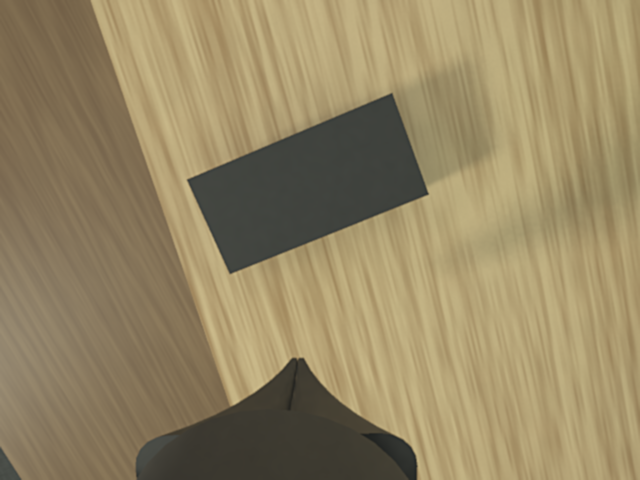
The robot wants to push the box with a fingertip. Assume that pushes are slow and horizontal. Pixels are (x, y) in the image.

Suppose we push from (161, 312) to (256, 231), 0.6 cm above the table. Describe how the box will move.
It slides along with almost no turn.
